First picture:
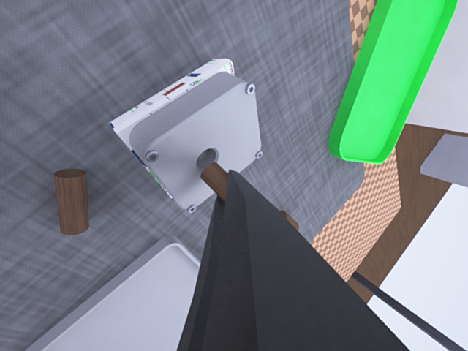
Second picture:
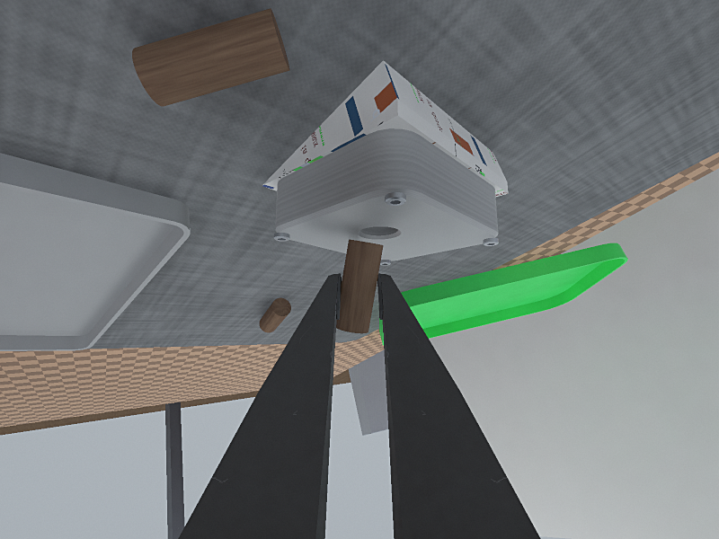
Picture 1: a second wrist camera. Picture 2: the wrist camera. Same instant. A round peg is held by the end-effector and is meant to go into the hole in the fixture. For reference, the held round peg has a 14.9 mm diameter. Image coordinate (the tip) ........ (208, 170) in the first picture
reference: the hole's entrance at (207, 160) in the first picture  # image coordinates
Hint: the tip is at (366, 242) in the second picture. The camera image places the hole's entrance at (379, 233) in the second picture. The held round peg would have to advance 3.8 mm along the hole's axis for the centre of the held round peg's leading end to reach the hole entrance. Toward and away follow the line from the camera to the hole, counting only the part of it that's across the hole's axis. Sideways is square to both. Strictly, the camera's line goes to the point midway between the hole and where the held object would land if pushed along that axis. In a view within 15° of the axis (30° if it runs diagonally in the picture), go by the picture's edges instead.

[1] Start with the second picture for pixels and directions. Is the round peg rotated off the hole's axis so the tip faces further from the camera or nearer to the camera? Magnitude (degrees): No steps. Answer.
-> Nearer, 14 degrees
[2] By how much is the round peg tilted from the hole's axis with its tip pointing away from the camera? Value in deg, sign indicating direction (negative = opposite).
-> -14
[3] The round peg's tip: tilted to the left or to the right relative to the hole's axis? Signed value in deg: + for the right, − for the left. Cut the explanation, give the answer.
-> 10
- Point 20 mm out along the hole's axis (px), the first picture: (226, 177)
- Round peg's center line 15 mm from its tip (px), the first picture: (224, 185)
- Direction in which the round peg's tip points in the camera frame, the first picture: [-0.71, -0.66, 0.25]
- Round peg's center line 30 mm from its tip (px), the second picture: (354, 311)
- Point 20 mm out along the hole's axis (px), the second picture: (379, 279)
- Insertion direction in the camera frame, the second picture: [0.00, -0.98, 0.20]
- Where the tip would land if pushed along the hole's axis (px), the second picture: (366, 233)
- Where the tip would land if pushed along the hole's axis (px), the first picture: (205, 167)
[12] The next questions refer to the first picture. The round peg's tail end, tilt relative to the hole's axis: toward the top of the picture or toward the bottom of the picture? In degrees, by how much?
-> Down, 1 degree
